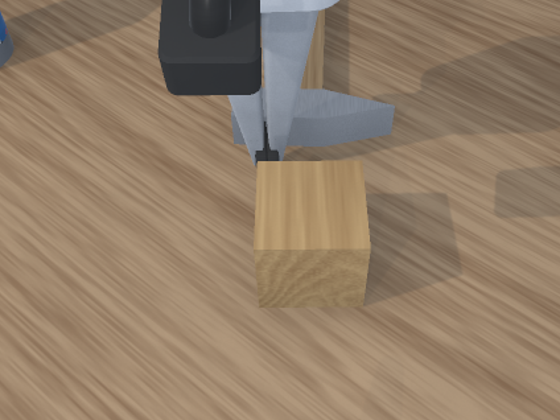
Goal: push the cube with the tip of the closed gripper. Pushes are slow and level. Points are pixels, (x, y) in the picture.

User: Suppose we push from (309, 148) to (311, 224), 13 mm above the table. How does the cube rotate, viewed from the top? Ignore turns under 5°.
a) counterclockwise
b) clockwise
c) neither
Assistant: c
